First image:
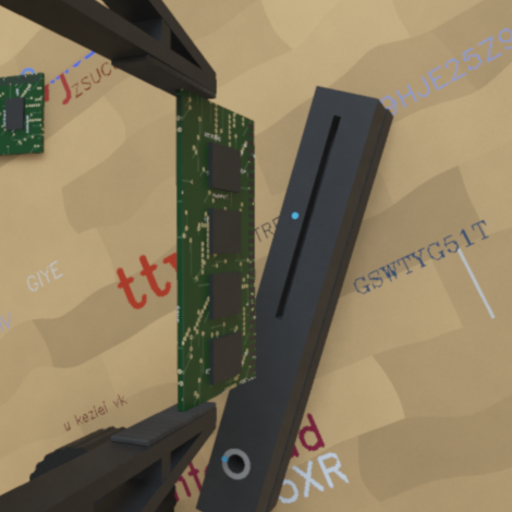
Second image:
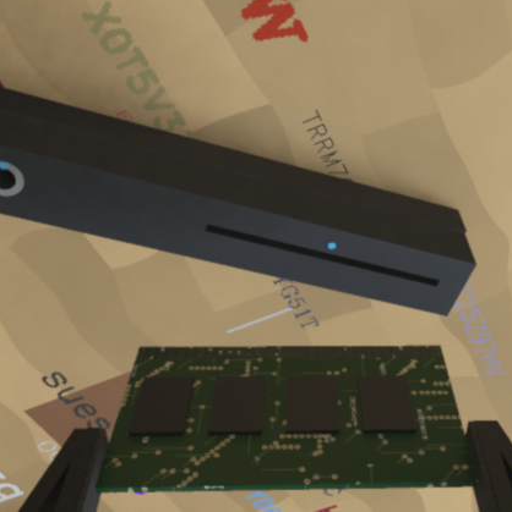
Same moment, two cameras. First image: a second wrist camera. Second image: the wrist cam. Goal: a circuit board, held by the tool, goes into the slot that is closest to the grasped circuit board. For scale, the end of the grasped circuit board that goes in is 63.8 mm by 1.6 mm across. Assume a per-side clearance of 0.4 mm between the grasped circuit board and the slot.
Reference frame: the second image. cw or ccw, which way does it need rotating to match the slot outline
cw

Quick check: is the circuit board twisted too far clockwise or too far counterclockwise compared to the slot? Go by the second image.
counterclockwise

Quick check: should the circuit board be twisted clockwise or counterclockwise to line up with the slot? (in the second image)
clockwise

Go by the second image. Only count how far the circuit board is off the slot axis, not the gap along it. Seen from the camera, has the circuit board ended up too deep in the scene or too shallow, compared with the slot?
Too shallow

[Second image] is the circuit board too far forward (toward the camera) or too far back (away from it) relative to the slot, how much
too far forward, 4.0 mm

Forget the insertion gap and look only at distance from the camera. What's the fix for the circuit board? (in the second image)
Move it away from the camera.

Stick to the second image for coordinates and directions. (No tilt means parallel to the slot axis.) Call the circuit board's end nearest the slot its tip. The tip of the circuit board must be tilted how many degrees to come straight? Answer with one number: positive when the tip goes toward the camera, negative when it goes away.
+3.4°

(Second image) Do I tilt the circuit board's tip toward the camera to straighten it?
Yes.

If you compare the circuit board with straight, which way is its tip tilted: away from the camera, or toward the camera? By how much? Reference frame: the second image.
Away from the camera, 3.4 degrees

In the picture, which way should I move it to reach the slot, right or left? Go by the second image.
right

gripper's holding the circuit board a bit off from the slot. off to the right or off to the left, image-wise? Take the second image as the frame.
to the left

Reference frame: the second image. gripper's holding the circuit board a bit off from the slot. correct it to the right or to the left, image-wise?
to the right
